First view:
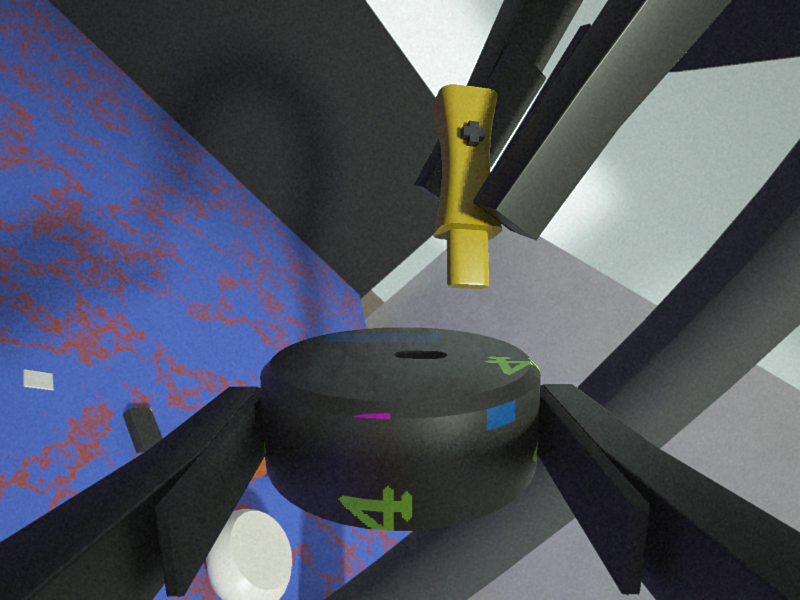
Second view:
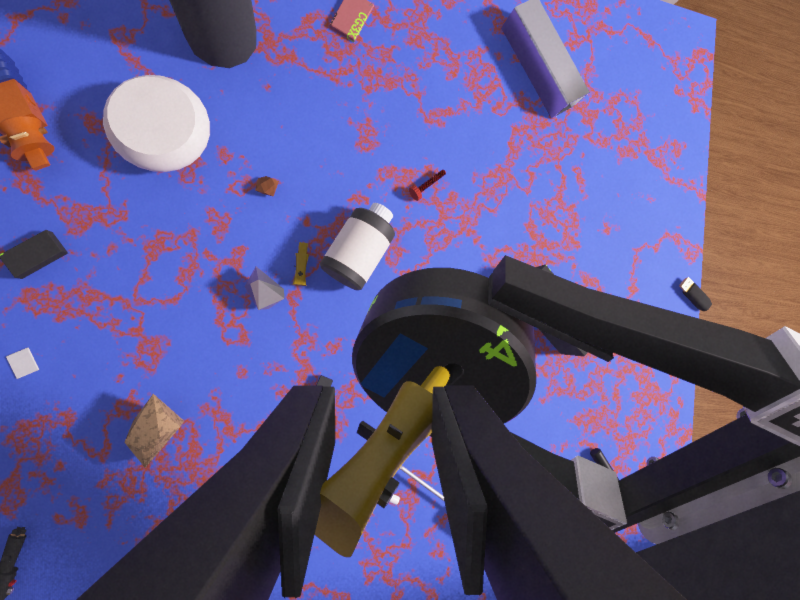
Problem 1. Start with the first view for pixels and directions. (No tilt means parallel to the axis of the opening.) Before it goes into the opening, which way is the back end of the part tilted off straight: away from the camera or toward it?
The back end is tilted 19° away from the camera.
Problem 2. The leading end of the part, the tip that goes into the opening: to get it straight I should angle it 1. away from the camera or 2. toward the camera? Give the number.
1
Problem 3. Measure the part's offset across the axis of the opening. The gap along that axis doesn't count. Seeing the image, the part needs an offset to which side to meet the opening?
The left
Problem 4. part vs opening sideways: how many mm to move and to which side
8.2 mm, left
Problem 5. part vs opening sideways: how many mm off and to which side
8.2 mm, right
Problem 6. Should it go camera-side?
Yes.
